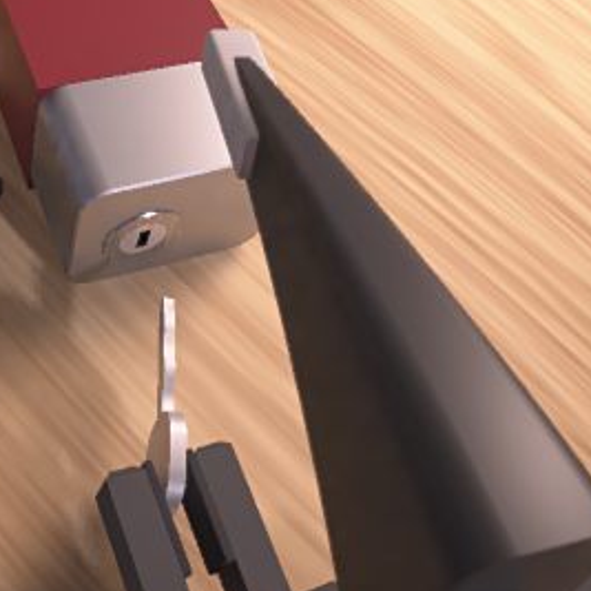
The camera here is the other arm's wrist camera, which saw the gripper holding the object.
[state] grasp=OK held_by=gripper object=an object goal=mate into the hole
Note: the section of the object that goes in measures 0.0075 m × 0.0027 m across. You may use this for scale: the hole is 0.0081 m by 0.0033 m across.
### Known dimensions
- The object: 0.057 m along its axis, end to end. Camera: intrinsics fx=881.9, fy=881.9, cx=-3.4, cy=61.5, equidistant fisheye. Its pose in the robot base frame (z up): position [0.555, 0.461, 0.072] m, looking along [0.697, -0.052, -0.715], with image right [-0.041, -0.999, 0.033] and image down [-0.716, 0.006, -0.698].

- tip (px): [167, 300]
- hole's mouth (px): [143, 238]
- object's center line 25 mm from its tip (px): [166, 389]
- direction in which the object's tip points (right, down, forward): [0.11, -0.72, 0.68]
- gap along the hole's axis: 20.1 mm
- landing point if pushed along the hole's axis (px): [141, 237]
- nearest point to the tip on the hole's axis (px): [169, 301]
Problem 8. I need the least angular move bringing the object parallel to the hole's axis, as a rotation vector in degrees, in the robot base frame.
[0, 1, 21]
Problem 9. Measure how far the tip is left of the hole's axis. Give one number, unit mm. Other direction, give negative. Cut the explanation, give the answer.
0.4
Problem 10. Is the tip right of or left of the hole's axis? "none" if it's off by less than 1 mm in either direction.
none
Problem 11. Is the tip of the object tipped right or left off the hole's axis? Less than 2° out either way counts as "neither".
right
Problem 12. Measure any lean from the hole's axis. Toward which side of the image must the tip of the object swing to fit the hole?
Left
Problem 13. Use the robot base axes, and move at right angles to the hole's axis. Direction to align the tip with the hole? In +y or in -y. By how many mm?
0.8 mm -y
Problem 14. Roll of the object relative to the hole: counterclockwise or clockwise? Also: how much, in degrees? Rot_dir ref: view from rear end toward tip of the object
Can't tell exactly from this view: somewhere between 8° clockwise and 27° counterclockwise. I'd look again from closer, or from another side.
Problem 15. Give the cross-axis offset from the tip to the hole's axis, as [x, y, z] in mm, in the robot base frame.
[0.2, -0.8, -0.9]
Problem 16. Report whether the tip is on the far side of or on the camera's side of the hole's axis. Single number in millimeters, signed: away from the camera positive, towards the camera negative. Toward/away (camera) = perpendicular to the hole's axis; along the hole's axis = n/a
-1.2
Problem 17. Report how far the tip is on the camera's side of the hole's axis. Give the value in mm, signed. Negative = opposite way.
1.2
